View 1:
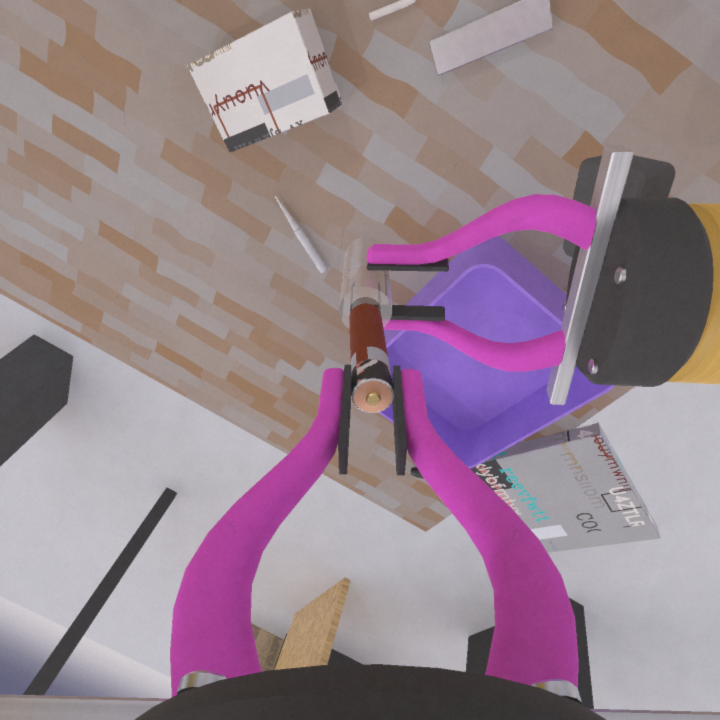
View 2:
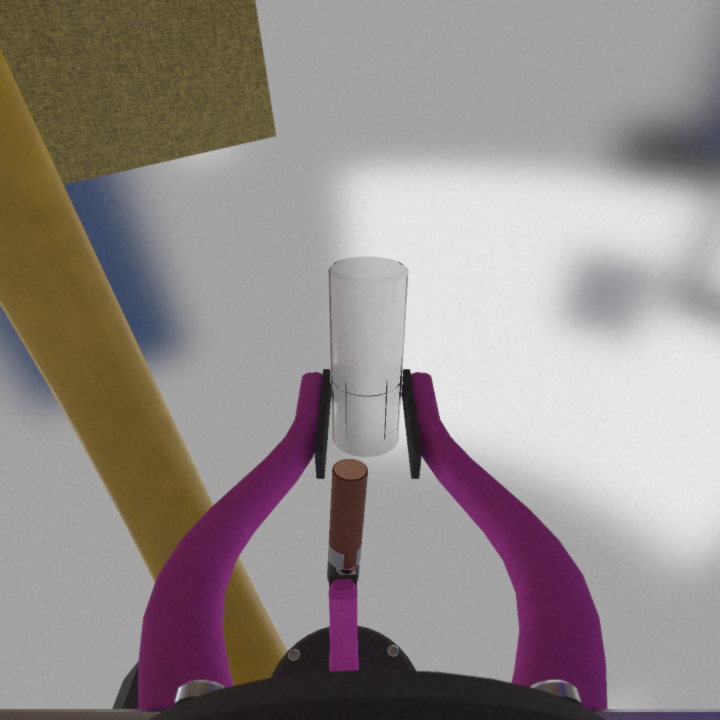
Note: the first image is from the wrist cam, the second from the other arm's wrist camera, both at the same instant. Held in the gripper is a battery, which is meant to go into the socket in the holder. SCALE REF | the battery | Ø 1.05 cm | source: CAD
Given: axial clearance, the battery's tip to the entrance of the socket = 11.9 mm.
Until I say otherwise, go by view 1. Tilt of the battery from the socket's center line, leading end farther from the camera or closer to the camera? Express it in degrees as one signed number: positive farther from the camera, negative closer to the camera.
3

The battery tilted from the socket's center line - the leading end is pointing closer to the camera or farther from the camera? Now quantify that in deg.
farther, 3°

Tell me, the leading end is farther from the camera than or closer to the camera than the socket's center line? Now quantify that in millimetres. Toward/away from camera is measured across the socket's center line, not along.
closer, 4 mm

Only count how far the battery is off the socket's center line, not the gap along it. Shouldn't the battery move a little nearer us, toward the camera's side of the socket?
No
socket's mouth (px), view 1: (365, 311)
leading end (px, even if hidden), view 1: (365, 317)
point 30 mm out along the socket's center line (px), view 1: (364, 360)
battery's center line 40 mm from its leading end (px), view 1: (372, 387)
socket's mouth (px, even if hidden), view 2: (365, 435)
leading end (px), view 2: (350, 468)
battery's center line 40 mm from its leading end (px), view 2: (343, 568)
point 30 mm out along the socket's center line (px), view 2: (364, 513)
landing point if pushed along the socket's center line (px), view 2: (350, 435)
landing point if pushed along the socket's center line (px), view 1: (365, 300)
